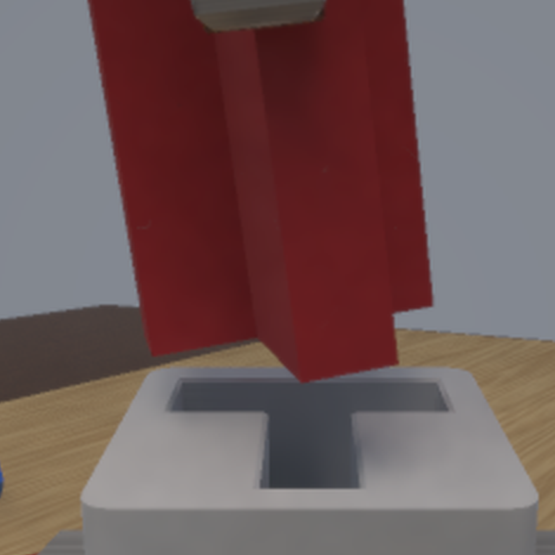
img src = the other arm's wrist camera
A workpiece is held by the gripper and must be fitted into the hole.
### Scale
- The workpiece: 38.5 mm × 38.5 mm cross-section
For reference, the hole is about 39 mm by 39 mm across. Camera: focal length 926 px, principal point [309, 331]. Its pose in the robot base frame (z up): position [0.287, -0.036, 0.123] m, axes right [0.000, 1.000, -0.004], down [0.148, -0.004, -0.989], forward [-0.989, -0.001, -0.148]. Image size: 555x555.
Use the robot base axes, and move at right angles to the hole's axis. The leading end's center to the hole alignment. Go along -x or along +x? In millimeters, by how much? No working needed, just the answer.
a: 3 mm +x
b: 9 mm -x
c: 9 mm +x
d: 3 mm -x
d

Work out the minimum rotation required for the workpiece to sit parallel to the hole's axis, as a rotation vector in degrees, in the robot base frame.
[-7, 2, 1]

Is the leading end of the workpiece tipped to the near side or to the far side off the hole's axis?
near side

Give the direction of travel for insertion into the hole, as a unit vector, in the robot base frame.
[-0.12, 0.00, -0.99]

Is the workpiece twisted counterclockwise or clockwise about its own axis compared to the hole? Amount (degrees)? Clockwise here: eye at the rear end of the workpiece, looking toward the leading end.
14° counterclockwise

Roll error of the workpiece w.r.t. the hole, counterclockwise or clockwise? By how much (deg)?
14° counterclockwise

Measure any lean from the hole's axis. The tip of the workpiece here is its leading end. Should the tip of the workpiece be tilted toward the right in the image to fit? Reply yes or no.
no

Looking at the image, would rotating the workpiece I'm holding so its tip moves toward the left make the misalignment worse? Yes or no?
No

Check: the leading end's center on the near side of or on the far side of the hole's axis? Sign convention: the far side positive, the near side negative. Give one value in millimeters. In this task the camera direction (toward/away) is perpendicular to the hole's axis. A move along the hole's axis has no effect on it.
-3
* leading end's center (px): [307, 338]
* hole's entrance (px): [309, 424]
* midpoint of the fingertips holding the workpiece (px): [273, 36]
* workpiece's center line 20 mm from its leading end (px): [286, 180]
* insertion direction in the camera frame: [0.00, 0.97, 0.26]
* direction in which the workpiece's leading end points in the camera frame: [0.13, 0.97, 0.22]
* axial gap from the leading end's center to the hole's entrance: 13 mm
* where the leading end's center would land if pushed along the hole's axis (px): [307, 431]
